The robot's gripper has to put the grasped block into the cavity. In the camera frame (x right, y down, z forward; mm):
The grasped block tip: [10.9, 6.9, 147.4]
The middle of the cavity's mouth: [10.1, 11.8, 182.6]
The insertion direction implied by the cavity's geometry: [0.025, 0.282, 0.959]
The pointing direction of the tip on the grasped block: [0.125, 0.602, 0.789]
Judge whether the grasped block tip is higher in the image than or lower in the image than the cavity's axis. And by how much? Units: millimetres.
5.2 mm lower

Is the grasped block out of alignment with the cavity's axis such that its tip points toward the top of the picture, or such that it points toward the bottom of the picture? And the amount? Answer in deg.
21° down

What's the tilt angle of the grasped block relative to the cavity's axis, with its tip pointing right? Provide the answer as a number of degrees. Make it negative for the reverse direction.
6

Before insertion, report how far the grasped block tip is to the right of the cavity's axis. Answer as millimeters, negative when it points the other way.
1.8
